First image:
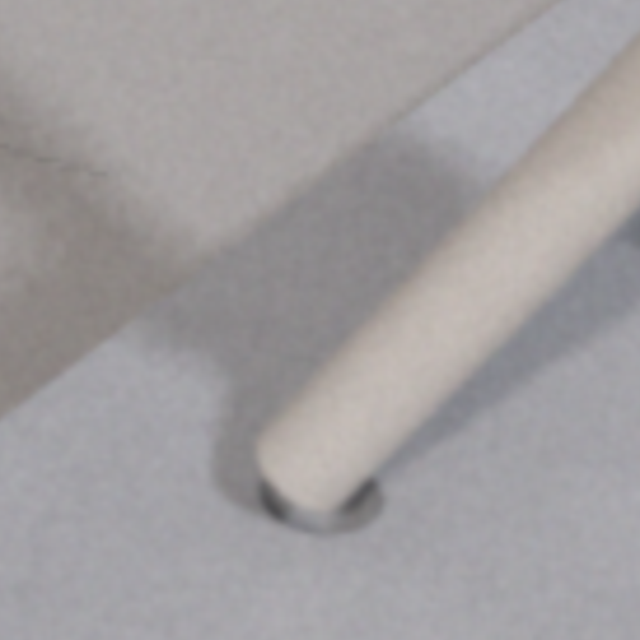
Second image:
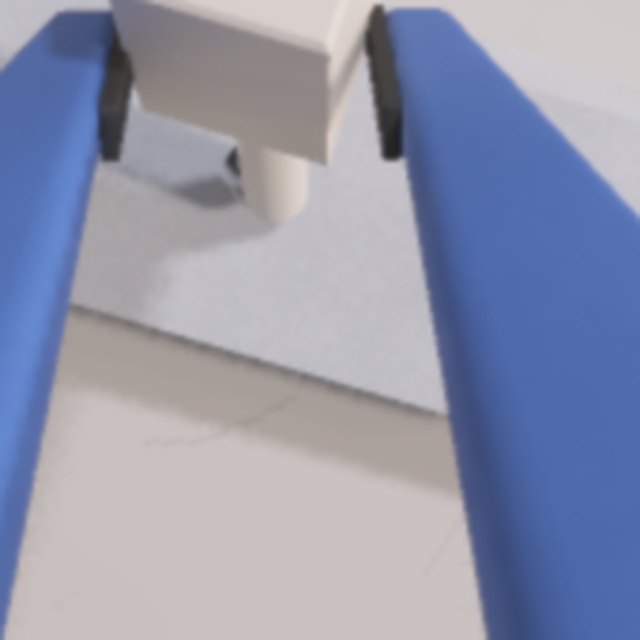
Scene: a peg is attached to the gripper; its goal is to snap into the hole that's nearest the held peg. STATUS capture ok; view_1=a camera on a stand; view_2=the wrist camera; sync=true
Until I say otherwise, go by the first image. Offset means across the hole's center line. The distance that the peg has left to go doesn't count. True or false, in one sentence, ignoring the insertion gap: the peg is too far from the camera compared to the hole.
False, it is not too far from the camera.

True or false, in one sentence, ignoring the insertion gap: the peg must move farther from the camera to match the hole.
True, it must move farther from the camera.

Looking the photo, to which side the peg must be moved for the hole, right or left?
Right

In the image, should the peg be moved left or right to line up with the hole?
Right

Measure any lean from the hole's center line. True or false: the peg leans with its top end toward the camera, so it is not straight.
True

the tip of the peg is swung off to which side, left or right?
left

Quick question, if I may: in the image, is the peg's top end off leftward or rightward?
It is off 30° rightward.
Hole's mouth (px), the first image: (321, 496)
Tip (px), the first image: (298, 470)
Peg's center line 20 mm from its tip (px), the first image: (508, 254)
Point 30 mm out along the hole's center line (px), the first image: (380, 45)
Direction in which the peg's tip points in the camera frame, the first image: [-0.50, 0.46, 0.74]
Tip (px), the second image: (275, 192)
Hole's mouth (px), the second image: (259, 173)
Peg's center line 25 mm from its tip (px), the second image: (270, 123)
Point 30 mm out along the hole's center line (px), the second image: (256, 267)
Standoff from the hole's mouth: 0.27 cm
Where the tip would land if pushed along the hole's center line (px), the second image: (275, 184)
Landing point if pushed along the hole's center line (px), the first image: (293, 507)

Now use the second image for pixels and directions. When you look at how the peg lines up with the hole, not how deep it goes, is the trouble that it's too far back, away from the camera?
Yes
